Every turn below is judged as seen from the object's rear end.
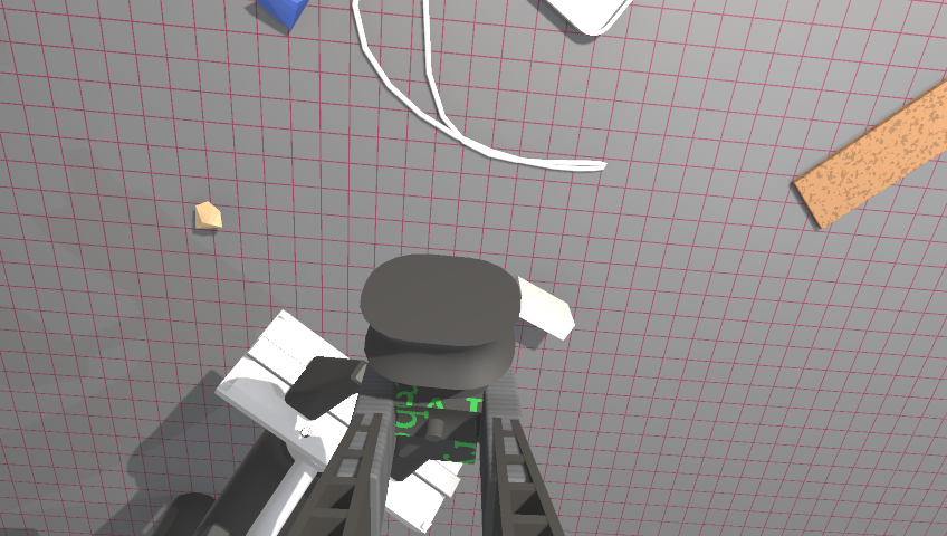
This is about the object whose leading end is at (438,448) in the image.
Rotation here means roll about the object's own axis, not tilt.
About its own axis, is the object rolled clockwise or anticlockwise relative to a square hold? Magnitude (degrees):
5° clockwise
